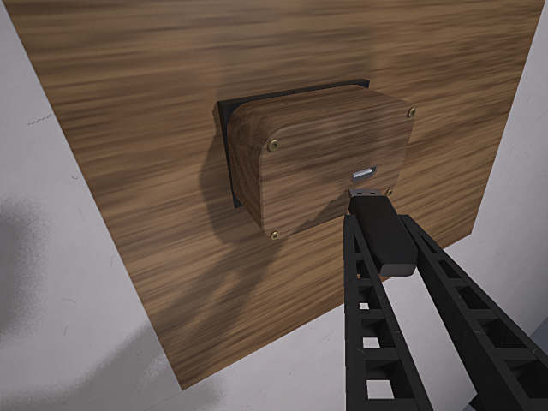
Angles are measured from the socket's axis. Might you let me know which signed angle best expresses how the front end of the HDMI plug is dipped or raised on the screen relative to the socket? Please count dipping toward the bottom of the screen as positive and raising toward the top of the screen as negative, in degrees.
-17°

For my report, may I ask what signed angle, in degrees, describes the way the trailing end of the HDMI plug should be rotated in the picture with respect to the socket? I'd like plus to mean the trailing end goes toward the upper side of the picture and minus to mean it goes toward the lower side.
+17°

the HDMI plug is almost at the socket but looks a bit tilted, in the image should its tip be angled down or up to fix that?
its tip should be angled down.

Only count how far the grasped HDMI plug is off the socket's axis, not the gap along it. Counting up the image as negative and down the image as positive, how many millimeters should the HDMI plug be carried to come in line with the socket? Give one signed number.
-7.4 mm

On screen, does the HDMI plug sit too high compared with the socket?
No

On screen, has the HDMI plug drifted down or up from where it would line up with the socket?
Down

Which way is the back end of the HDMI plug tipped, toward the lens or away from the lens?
Toward the lens

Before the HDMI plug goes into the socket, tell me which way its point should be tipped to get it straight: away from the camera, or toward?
Toward

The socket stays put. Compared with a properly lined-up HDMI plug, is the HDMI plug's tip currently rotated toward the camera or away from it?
The tip is rotated 23° away from the camera.
